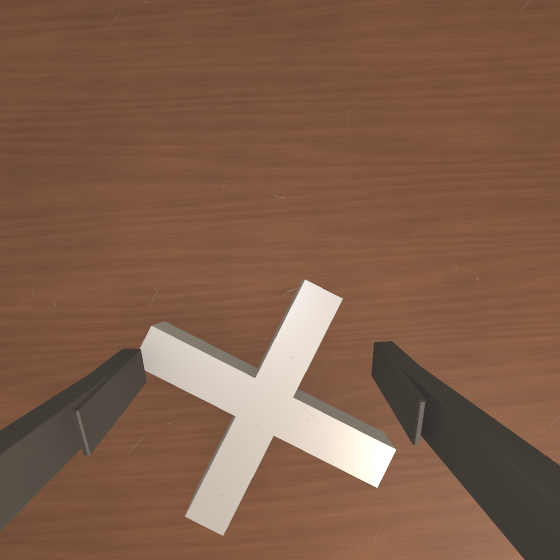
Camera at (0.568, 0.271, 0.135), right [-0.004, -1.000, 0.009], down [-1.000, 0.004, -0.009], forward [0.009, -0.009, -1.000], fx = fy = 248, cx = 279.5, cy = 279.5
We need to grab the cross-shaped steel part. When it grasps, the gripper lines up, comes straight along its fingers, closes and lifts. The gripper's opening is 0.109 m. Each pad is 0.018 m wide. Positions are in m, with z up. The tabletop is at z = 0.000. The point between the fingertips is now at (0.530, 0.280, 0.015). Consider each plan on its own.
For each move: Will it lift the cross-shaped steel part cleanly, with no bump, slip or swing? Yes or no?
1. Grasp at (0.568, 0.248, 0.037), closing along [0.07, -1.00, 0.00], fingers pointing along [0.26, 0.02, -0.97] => No
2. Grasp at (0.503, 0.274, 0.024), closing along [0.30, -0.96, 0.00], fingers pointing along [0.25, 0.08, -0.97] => No
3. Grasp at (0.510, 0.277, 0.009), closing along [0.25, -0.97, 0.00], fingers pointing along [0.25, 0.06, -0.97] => Yes
